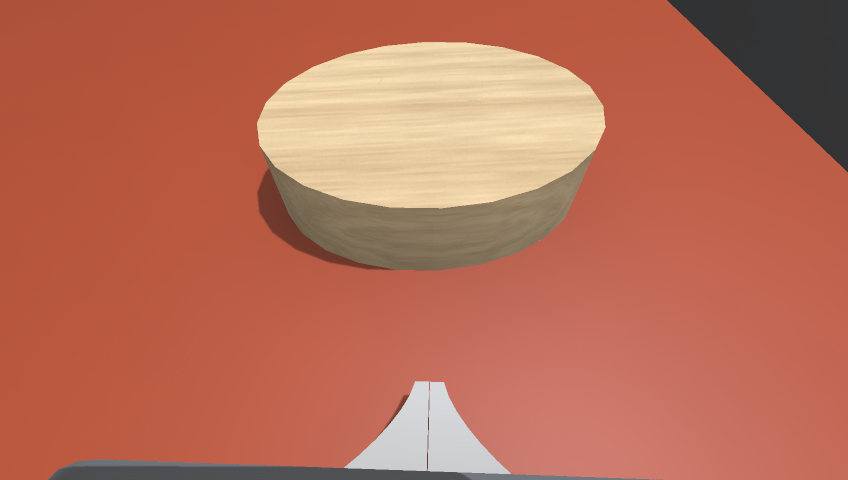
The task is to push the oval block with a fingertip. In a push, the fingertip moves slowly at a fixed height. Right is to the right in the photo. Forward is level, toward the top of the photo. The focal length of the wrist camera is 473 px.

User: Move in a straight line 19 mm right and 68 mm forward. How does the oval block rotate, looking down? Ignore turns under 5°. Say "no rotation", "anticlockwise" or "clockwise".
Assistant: anticlockwise

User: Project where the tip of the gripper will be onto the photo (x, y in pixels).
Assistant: (481, 193)

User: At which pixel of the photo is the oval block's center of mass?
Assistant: (431, 153)

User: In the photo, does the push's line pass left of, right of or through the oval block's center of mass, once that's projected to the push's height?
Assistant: Right of it
